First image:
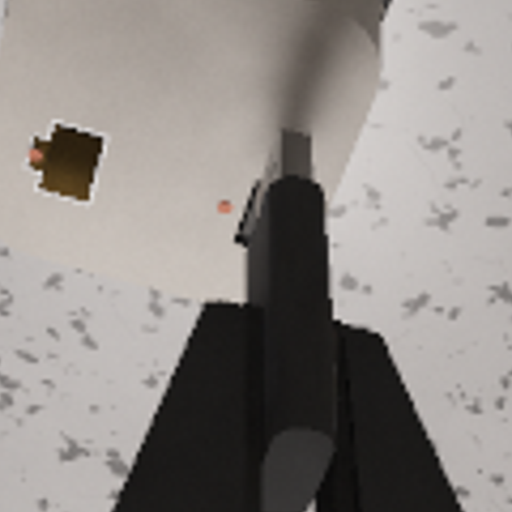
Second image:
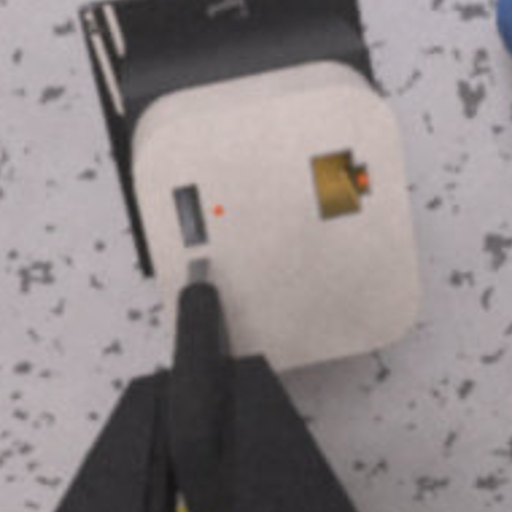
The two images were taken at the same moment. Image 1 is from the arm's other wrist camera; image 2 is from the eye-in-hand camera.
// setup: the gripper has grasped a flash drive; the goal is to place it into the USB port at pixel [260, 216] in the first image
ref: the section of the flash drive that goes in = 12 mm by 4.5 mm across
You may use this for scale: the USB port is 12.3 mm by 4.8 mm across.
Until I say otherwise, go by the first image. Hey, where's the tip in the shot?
(283, 165)

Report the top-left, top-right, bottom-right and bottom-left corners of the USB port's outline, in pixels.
(255, 179), (288, 188), (264, 251), (232, 243)

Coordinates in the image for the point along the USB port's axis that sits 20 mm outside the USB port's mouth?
(246, 313)

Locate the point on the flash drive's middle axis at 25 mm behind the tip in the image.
(286, 292)

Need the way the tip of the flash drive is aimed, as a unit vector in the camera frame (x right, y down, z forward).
[0.00, -0.58, 0.81]

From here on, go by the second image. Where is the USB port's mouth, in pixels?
(190, 216)

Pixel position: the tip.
(206, 286)

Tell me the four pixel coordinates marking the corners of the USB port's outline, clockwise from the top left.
(171, 188), (196, 183), (209, 243), (184, 248)

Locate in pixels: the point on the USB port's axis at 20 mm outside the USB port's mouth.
(197, 263)

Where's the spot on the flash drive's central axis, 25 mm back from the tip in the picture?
(204, 363)

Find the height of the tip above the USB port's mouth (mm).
4.0

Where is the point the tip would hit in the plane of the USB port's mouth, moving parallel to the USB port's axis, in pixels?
(204, 276)

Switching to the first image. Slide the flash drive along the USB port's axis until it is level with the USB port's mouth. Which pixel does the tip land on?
(285, 148)

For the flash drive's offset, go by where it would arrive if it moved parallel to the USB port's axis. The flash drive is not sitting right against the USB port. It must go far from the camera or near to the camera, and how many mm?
Far from the camera, by 12.5 mm.

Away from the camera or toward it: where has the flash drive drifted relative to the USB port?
Toward it

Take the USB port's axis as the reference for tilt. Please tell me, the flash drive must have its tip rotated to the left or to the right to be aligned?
To the right.

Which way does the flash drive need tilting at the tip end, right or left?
Right

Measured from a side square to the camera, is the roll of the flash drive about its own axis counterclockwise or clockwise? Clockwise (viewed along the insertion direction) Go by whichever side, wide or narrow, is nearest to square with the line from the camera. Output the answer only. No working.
Clockwise
